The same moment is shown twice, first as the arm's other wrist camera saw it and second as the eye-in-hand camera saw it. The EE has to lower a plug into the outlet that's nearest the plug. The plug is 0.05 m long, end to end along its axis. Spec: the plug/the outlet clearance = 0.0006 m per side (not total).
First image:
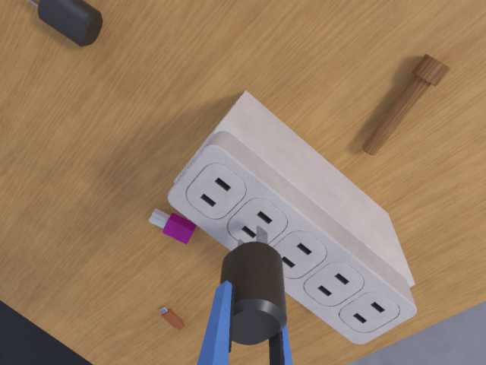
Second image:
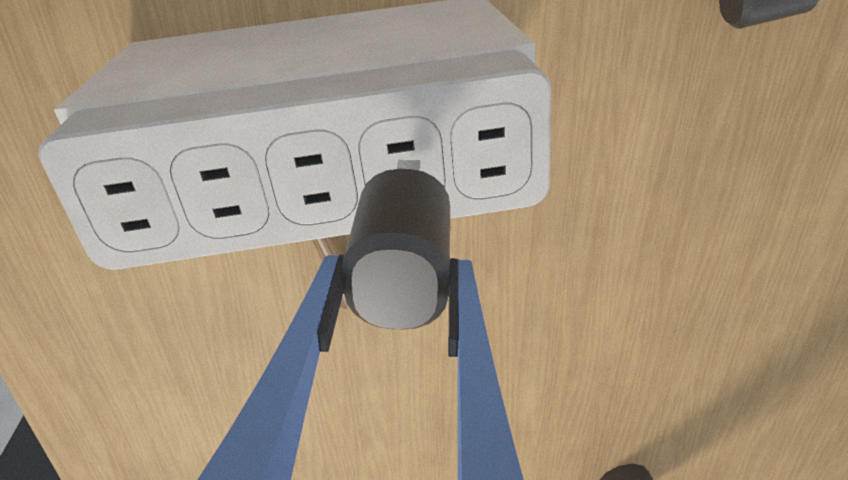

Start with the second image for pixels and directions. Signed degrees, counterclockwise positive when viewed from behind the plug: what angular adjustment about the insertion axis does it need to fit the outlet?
+6.4

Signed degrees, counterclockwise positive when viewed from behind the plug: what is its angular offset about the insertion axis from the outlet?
-6.4

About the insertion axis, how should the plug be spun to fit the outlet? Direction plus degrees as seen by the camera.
CCW 6.4°

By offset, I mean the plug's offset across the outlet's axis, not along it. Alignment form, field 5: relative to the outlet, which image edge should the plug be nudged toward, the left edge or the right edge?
Left edge

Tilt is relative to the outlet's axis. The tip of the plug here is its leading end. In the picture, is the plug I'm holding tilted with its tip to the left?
No

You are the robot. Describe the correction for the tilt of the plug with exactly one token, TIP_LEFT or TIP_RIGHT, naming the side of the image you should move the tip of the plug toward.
TIP_LEFT
